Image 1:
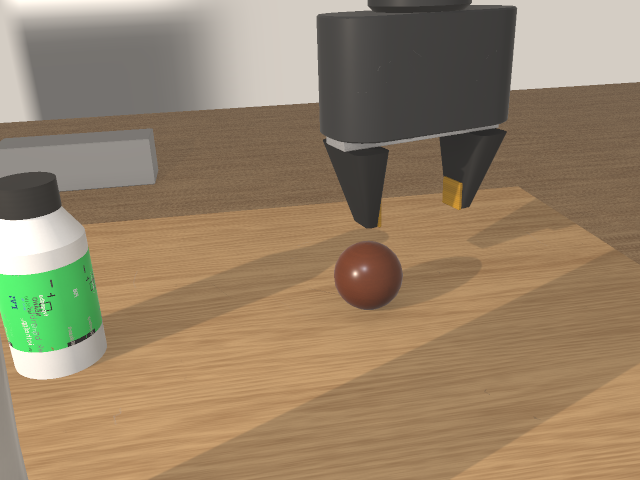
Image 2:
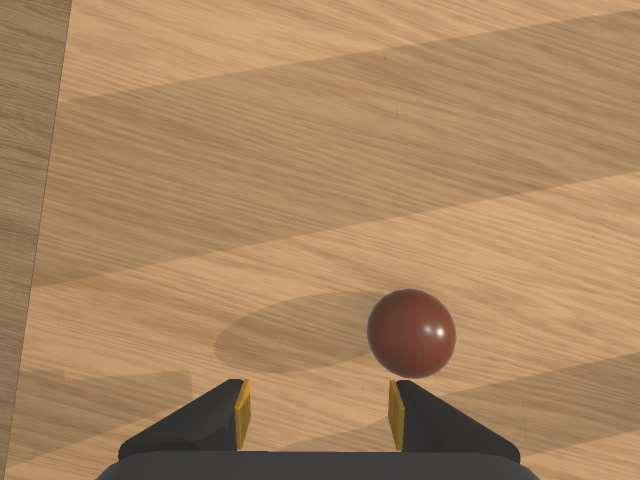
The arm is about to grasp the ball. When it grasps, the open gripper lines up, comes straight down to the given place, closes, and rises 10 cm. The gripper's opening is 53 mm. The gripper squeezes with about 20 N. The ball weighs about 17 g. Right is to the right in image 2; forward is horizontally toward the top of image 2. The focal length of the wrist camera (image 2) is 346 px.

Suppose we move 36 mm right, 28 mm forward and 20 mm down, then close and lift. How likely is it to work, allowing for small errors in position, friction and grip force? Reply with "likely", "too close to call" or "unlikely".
likely

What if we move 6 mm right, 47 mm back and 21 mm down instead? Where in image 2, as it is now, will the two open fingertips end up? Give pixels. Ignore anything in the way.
[276, 458] and [389, 459]

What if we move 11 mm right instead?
[279, 397] and [417, 398]
